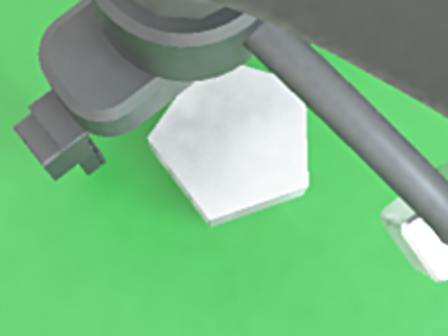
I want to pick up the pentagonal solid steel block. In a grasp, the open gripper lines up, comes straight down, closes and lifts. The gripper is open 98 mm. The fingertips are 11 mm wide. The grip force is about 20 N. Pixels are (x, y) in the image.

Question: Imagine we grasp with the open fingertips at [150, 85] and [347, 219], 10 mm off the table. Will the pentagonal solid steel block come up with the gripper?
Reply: Yes.
